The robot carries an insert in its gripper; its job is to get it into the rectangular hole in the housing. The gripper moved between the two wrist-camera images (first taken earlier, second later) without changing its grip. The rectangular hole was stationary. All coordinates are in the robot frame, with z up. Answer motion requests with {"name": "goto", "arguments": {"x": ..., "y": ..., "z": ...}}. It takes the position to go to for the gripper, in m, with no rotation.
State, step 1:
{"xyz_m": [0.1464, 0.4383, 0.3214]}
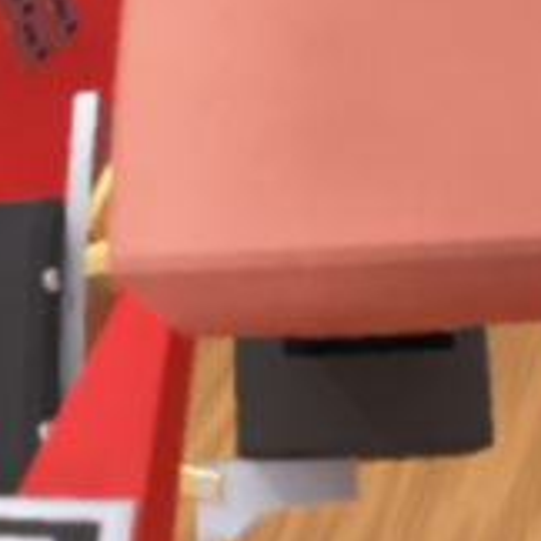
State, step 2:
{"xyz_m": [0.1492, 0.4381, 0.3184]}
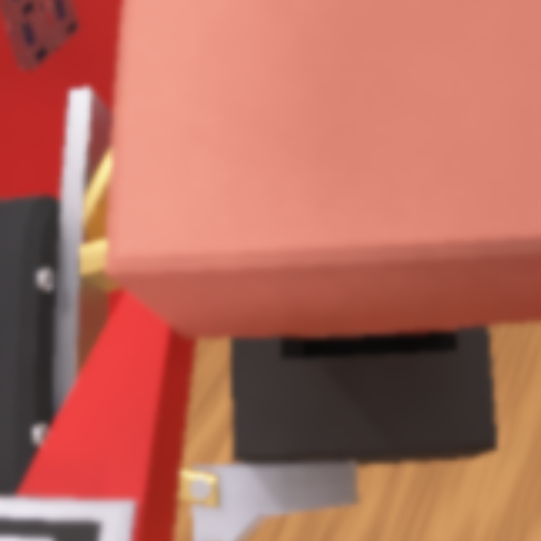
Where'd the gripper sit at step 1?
[0.1464, 0.4383, 0.3214]
